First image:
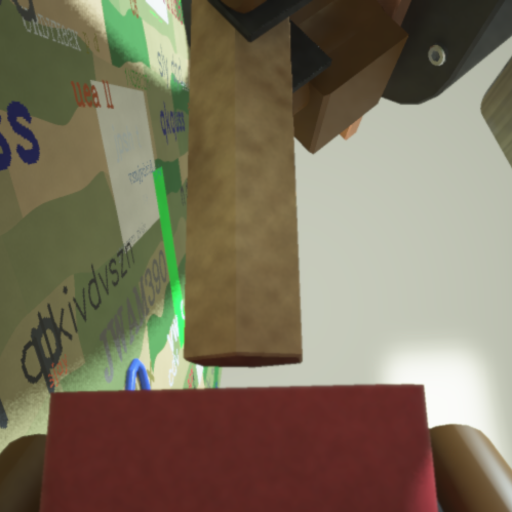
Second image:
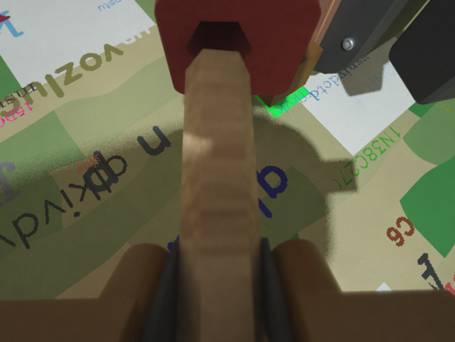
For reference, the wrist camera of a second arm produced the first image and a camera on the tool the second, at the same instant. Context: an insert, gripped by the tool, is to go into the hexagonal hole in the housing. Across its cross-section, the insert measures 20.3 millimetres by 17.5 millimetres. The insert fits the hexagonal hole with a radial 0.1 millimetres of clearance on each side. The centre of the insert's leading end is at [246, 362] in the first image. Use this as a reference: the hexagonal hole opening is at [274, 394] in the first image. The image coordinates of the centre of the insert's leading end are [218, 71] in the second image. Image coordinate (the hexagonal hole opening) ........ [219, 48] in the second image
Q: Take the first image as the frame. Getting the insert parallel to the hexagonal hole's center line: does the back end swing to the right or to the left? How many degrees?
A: 0°
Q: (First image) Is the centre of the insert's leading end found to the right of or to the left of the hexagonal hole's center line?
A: Left
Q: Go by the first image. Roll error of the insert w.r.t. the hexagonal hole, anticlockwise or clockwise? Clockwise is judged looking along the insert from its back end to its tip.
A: Clockwise
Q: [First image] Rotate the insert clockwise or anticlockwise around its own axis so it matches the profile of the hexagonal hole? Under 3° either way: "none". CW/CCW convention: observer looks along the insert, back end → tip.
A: Anticlockwise
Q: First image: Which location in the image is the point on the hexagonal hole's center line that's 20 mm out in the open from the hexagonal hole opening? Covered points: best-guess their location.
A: [271, 270]
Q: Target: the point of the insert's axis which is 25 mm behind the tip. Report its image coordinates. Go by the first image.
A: [245, 215]
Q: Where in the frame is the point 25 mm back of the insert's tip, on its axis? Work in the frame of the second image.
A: [219, 143]
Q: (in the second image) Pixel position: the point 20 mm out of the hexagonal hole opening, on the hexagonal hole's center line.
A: [220, 104]
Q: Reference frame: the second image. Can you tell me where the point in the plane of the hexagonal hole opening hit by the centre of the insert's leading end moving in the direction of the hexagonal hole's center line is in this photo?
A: [217, 58]
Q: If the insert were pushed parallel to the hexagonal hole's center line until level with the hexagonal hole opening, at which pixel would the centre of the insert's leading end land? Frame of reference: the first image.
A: [247, 395]
